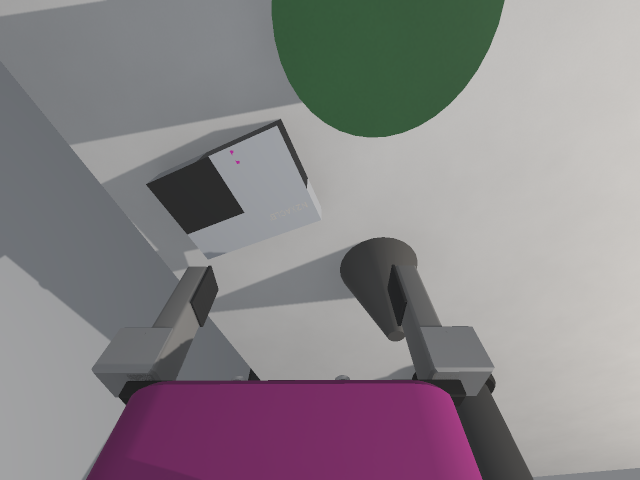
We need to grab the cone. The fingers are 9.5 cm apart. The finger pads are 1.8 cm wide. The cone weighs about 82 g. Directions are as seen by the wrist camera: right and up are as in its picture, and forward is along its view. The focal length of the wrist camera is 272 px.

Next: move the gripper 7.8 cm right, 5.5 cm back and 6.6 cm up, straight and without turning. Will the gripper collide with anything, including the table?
Yes.

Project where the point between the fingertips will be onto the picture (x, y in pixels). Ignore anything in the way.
[519, 107]

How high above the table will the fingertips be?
7.4 cm
